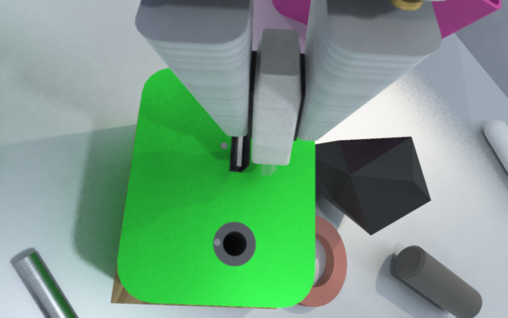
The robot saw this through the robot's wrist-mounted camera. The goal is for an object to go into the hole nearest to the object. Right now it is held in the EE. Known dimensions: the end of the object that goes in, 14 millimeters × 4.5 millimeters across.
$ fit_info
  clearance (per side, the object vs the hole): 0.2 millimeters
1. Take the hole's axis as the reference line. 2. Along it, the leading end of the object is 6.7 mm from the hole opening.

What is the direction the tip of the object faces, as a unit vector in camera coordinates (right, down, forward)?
[-0.03, 0.54, 0.84]
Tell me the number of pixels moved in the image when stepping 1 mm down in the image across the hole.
3.0
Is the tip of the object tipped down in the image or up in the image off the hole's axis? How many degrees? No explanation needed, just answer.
down, 15.7°
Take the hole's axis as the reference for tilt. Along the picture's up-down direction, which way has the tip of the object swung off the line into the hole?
Downward
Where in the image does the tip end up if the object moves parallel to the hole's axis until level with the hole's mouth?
[262, 162]
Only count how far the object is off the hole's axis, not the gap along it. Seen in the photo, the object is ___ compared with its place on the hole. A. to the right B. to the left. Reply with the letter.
A
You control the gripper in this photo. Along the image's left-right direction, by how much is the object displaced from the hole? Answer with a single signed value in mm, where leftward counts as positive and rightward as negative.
-7.2 mm
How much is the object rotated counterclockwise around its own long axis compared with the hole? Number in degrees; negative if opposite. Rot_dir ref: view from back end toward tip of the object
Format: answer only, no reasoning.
-2.6
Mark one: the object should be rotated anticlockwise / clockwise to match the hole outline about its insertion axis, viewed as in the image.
anticlockwise
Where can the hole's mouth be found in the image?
[240, 148]
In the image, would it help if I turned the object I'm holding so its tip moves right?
No
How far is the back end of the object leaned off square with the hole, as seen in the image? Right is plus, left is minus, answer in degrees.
-13.3°
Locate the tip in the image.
[269, 155]
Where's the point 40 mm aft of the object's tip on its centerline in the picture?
[279, 54]
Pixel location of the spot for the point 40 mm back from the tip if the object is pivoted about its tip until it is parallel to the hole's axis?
[326, 100]
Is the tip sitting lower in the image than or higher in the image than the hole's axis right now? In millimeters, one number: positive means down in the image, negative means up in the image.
4.0
